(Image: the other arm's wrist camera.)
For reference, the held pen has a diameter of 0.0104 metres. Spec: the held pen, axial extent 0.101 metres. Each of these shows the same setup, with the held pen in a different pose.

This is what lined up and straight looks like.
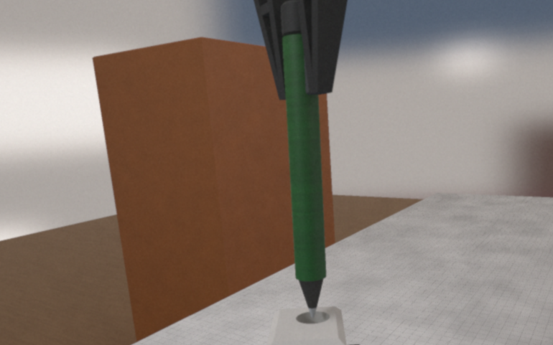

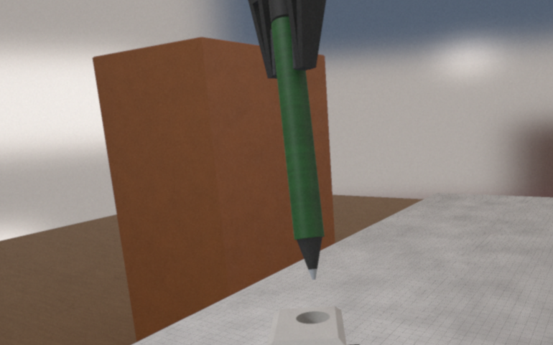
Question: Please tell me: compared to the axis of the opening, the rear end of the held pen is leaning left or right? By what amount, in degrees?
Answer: 3.5 deg left
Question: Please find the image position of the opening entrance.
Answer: [313, 317]

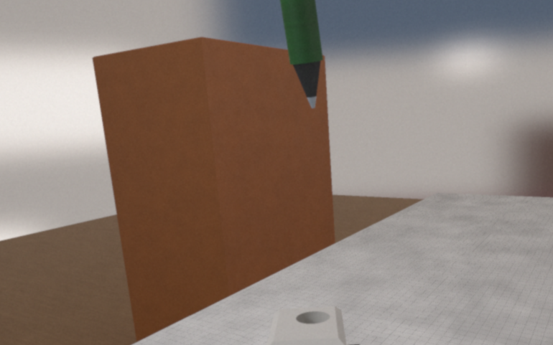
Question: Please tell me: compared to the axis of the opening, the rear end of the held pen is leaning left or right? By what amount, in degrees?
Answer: 5.9 deg left
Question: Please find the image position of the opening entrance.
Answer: [313, 317]

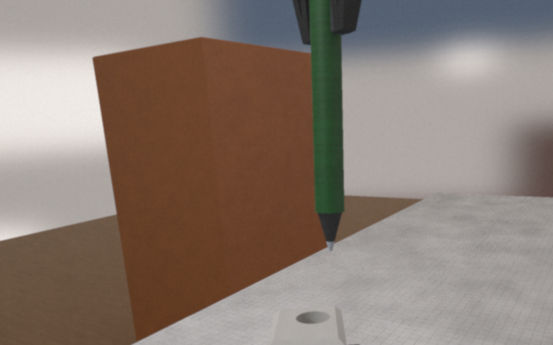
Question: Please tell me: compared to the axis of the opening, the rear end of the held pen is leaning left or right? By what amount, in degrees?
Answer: 1.2 deg right
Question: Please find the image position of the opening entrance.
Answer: [313, 317]

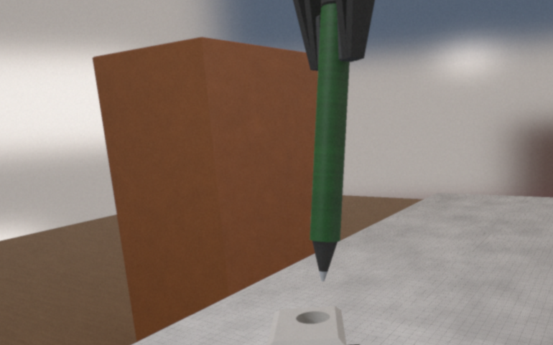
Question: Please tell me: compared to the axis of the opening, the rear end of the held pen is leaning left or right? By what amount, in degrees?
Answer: 5.5 deg right
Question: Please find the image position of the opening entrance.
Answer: [313, 317]

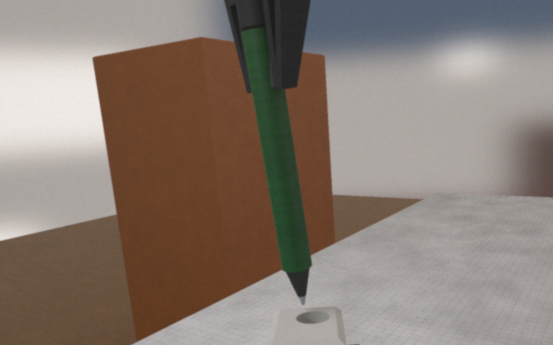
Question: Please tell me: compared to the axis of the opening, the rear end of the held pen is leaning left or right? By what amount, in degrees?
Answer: 5.7 deg left
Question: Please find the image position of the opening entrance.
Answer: [313, 317]

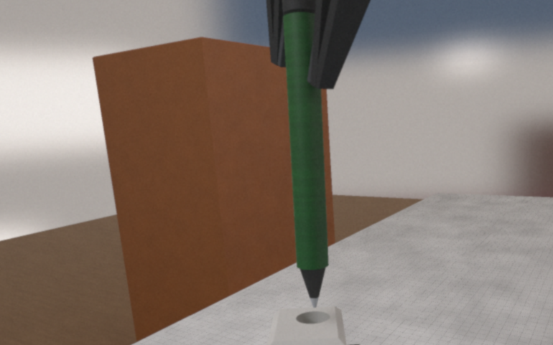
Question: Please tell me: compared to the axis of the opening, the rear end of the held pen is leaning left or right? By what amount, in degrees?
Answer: 0.0 deg
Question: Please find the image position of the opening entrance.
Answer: [313, 317]

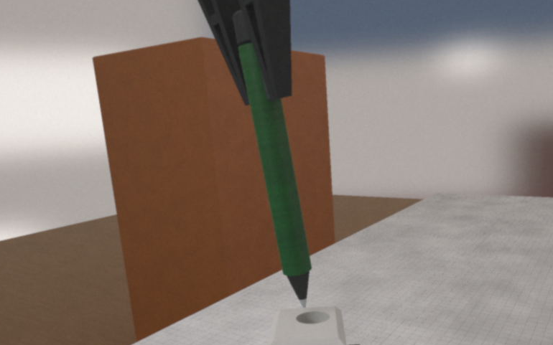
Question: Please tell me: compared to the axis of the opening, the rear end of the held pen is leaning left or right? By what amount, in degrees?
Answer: 7.2 deg left
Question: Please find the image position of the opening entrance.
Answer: [313, 317]
